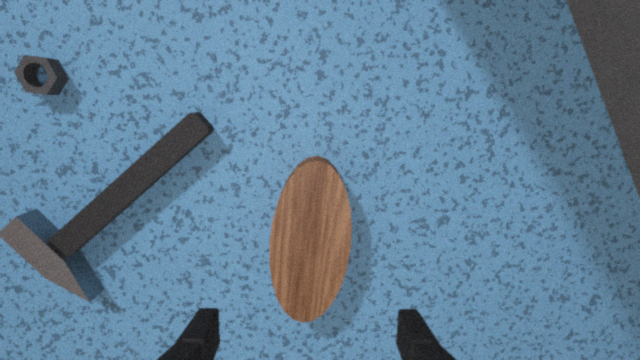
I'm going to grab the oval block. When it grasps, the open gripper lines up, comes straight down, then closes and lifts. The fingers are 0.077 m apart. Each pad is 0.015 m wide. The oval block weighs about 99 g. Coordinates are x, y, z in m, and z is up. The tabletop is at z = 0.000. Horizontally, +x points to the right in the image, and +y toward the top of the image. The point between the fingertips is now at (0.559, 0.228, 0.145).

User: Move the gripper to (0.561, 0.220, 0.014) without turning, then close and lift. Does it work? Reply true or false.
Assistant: true
